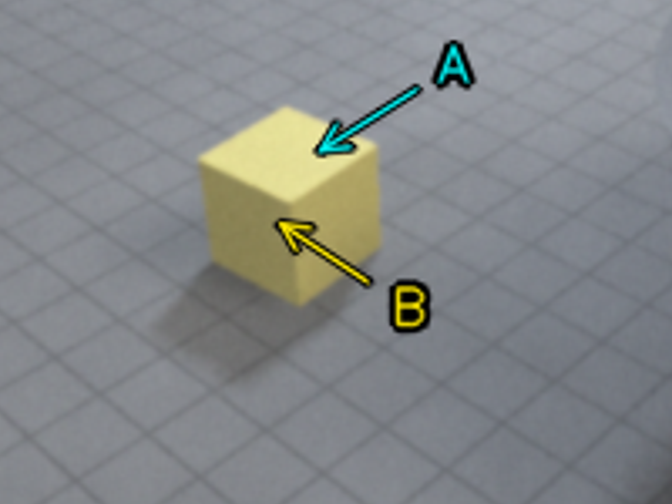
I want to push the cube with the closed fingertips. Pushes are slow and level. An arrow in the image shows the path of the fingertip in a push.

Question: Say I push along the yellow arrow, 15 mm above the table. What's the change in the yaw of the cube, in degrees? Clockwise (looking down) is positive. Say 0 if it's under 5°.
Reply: 32
